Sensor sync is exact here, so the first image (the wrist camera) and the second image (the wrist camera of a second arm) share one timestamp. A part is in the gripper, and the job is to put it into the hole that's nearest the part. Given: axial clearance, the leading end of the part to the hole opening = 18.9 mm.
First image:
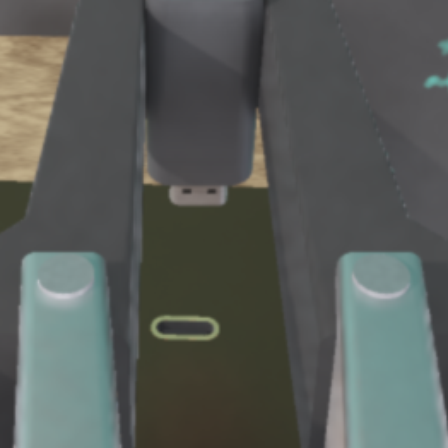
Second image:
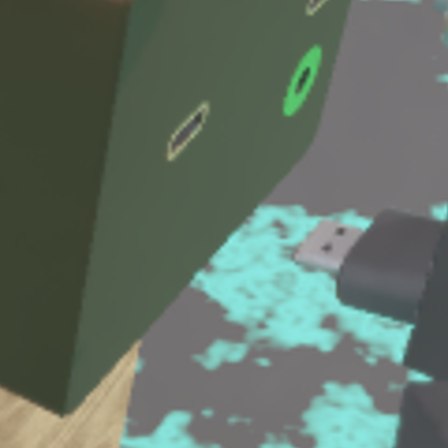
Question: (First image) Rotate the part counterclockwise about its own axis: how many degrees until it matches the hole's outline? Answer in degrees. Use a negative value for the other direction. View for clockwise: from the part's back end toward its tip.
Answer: -2
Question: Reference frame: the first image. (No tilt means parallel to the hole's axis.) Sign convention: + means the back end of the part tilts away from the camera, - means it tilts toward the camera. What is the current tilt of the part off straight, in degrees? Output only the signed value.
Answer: -11
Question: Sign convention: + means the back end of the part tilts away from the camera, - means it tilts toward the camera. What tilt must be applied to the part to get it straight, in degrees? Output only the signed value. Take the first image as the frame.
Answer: +11
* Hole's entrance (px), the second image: (187, 131)
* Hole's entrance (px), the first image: (185, 327)
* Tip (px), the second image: (308, 241)
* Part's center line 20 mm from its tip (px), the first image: (201, 103)
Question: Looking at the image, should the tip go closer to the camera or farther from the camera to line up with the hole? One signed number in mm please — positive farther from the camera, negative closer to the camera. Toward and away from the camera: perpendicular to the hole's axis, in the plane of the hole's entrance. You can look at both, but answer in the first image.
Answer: -7
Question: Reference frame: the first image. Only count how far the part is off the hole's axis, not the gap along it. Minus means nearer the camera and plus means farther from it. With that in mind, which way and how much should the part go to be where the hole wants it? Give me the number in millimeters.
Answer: -7 mm
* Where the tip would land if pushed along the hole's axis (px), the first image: (197, 293)
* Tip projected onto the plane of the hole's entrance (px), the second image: (171, 183)
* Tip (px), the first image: (198, 199)
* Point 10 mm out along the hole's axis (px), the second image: (259, 161)
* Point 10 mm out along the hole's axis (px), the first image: (185, 278)
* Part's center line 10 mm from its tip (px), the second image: (385, 261)
